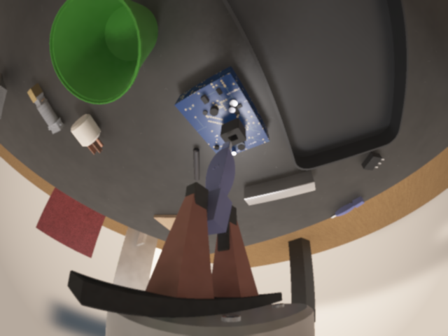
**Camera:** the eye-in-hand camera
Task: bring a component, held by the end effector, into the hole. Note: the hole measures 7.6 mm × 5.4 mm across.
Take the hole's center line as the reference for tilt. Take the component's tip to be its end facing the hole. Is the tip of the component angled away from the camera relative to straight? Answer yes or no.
yes
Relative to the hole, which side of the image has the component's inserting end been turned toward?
Right
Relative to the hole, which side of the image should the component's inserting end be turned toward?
Left
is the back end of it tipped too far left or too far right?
left
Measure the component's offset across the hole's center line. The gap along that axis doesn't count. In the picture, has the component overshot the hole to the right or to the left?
It has overshot to the left.
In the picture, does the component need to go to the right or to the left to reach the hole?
It needs to go to the right.
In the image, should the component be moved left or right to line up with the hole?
Right
